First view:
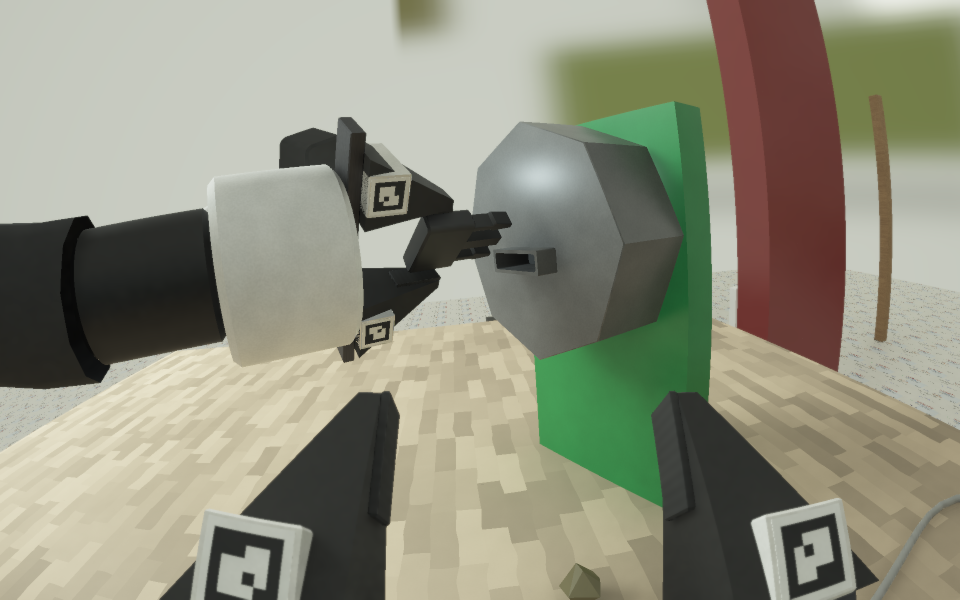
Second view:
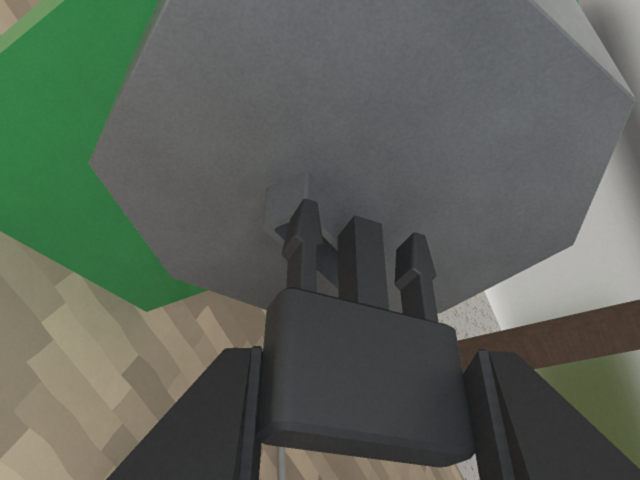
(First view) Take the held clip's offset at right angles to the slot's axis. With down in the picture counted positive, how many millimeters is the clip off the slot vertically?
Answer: -14.8 mm

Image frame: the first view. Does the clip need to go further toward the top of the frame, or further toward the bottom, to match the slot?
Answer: Further toward the bottom

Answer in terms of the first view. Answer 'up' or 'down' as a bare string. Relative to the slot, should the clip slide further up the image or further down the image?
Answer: down

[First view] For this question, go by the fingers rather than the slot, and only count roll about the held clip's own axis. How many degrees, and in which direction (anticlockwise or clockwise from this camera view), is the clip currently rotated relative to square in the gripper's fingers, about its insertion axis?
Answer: 24.0°, clockwise

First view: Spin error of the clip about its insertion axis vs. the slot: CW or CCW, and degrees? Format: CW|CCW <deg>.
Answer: CCW 34.1

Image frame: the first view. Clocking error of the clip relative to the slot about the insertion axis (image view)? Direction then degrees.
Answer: CCW 34.1 deg

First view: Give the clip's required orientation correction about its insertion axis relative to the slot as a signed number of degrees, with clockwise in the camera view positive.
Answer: 34.1°

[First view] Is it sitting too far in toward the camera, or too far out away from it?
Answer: Too far out away from it
